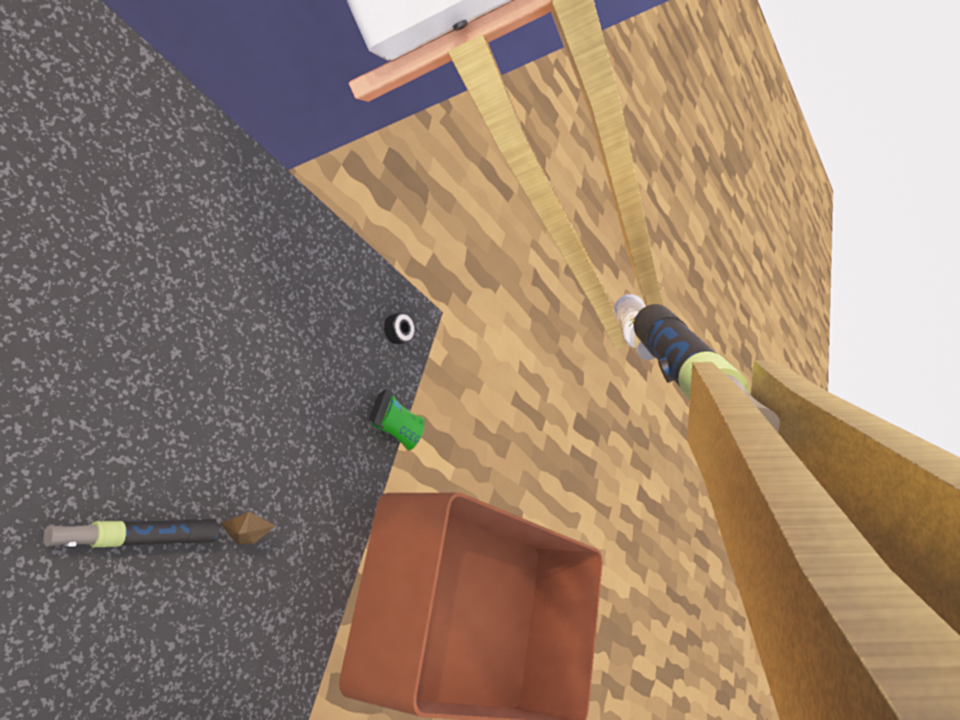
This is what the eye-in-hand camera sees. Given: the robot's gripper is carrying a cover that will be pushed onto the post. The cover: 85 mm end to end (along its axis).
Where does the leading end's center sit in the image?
(653, 324)
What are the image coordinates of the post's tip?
(648, 349)
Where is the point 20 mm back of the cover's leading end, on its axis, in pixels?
(670, 341)
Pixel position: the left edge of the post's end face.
(637, 349)
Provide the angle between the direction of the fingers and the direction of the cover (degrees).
0
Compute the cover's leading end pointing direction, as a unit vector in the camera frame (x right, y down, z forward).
[-0.01, -0.30, 0.96]
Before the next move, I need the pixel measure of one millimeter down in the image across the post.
3.1
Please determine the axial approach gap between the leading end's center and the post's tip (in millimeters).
4
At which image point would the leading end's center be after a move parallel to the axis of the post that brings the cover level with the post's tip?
(652, 321)
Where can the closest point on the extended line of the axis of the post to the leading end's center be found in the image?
(650, 352)
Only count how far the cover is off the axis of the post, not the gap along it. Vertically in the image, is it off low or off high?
High
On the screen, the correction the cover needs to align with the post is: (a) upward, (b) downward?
(b) downward
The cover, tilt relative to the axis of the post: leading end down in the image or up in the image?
up
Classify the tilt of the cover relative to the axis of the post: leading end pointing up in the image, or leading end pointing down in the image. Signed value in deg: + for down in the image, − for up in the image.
-2
